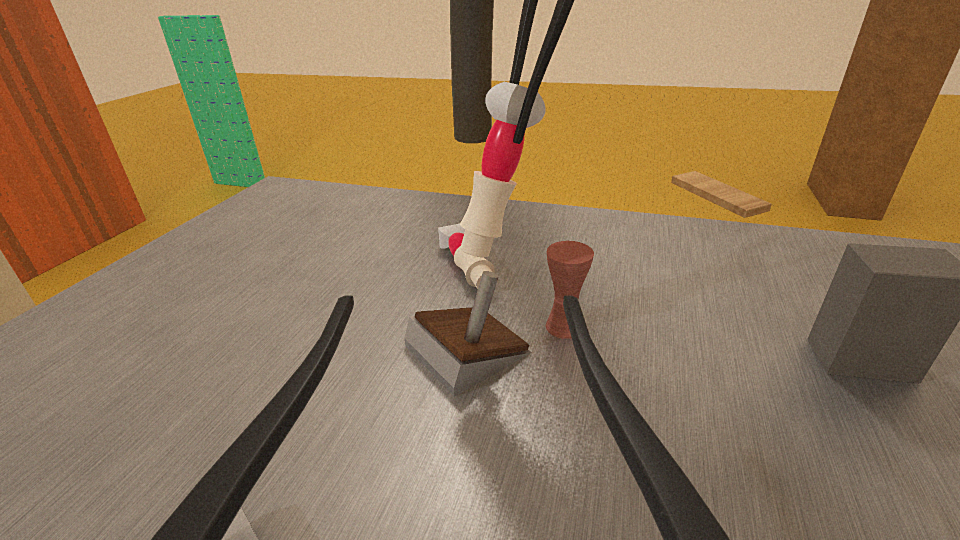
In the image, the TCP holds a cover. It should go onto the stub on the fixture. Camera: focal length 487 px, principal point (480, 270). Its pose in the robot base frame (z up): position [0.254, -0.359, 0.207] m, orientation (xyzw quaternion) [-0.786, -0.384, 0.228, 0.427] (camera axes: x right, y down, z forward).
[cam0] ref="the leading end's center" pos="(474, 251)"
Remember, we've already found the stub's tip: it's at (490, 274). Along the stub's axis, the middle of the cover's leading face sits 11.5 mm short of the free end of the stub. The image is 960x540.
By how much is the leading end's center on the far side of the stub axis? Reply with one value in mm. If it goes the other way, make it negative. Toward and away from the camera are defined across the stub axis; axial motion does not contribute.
-5.2

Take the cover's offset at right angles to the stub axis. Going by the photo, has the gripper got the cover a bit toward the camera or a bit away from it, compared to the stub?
A bit toward the camera, 5.2 mm.

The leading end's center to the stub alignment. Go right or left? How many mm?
Right, 12.1 mm

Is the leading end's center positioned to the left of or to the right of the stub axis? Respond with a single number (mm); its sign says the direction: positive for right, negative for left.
-12.1

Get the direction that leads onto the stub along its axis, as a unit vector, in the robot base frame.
[0.00, -0.36, -0.93]

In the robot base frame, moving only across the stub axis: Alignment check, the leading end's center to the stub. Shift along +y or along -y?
+y

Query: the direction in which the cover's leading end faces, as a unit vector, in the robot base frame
[0.00, -0.36, -0.93]

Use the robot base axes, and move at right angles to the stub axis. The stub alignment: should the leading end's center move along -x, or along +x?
+x

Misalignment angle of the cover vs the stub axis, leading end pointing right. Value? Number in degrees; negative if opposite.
0

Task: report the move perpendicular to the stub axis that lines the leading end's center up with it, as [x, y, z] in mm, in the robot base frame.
[4.6, 11.5, -4.5]
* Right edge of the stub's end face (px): (498, 276)
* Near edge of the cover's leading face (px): (473, 256)
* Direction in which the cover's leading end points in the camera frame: [-0.26, 0.91, 0.31]
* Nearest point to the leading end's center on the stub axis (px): (496, 255)
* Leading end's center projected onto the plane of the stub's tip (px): (469, 271)
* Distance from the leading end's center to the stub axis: 13.2 mm
